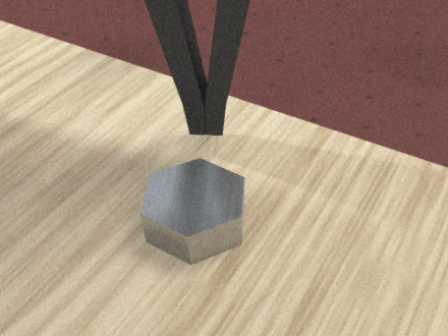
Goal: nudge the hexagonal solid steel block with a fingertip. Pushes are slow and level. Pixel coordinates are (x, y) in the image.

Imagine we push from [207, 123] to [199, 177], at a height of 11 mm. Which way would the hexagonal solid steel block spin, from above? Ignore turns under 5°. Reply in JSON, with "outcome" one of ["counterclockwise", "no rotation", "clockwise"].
{"outcome": "no rotation"}
